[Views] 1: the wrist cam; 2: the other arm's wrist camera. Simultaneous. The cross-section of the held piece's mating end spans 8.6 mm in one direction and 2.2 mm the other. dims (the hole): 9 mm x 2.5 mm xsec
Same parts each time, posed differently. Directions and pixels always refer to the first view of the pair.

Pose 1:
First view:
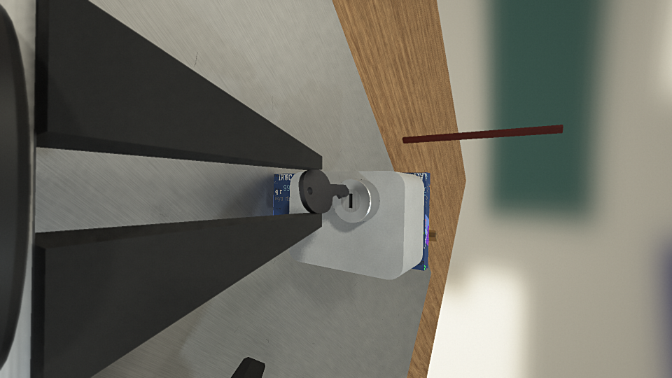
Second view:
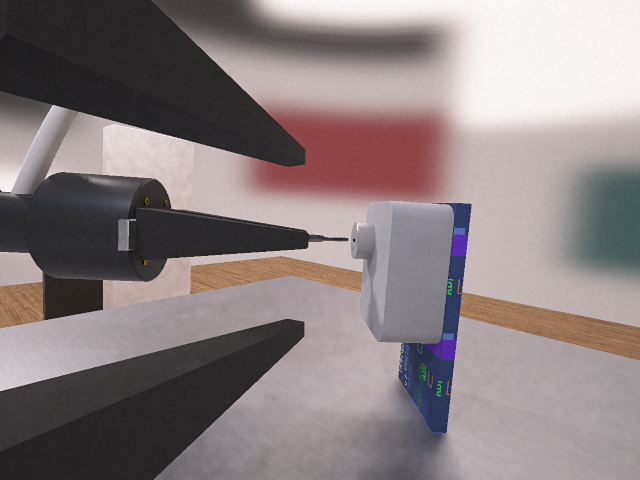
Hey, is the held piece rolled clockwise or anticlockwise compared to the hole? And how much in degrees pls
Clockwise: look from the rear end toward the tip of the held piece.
12° anticlockwise

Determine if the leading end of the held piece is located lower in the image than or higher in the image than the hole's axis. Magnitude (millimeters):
5.5 mm higher

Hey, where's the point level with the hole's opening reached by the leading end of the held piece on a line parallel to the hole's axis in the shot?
(350, 192)

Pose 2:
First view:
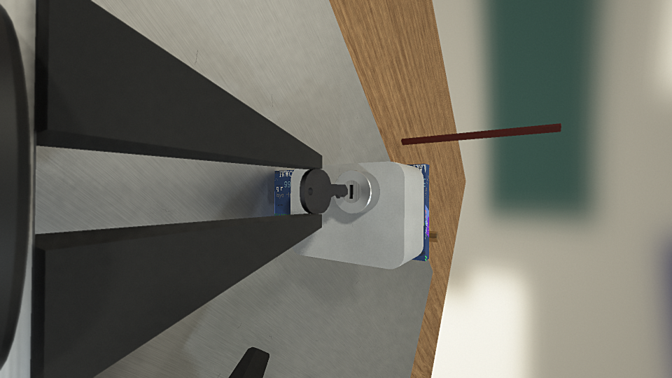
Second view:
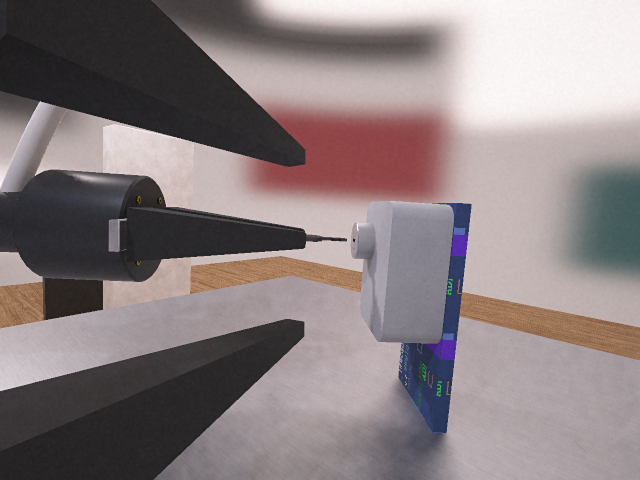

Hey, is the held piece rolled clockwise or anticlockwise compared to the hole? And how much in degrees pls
0°

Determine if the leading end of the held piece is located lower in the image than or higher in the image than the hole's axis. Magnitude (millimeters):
0.0 mm

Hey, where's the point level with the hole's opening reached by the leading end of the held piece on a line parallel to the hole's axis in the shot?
(351, 191)

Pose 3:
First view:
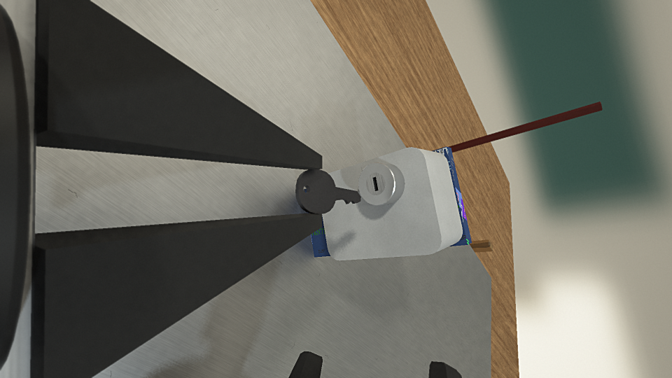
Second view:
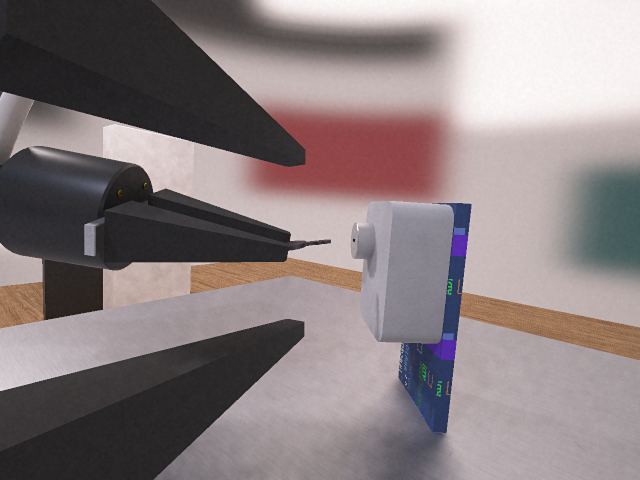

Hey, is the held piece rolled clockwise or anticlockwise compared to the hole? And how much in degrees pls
3° clockwise

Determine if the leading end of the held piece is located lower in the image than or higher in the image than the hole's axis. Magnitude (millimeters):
9.0 mm lower

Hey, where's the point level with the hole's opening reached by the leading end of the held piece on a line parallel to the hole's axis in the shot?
(376, 198)
